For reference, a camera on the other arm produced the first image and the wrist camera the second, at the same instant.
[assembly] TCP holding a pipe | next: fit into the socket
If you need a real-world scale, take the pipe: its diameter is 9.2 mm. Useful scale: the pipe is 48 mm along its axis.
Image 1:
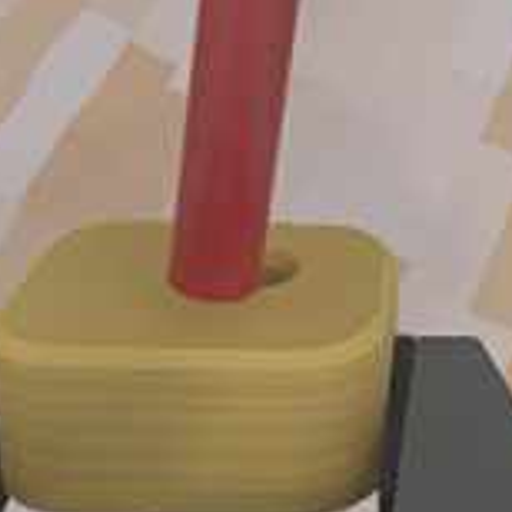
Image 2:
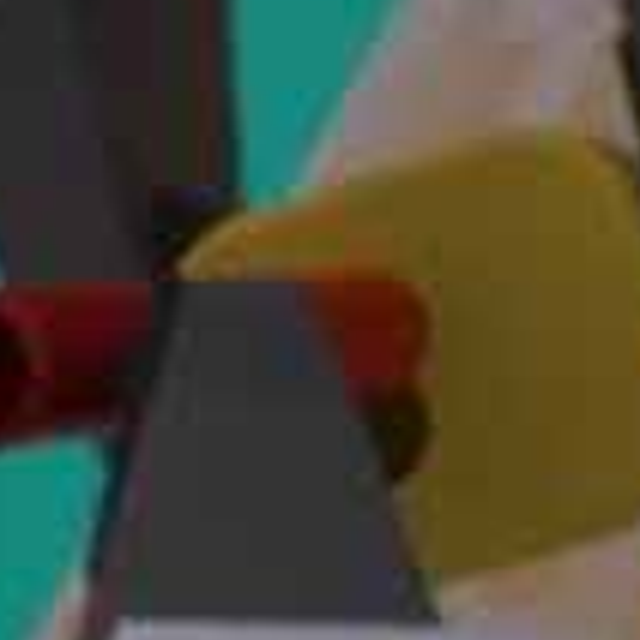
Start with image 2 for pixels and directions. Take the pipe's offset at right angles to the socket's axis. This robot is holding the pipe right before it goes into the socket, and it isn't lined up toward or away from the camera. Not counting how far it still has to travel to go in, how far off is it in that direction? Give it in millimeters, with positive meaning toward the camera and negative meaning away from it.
+1.8 mm

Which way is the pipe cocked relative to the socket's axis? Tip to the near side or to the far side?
near side

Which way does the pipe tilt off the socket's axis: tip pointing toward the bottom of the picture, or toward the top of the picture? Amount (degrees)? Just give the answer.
up, 0.2°
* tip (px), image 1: [214, 279]
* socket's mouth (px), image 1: [255, 267]
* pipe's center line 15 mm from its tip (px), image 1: [231, 142]
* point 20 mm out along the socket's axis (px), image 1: [249, 86]
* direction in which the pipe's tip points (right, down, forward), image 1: [-0.18, 0.93, 0.32]
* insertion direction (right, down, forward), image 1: [-0.03, 0.95, 0.30]
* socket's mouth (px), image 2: [369, 427]
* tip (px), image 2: [373, 331]
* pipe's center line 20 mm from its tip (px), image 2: [232, 345]
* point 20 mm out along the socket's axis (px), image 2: [270, 445]
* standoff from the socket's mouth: 1.9 mm
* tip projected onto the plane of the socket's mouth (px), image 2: [381, 331]
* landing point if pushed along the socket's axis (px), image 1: [214, 296]

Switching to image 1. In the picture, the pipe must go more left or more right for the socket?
More right

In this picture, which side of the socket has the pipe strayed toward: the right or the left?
It has strayed toward the left.
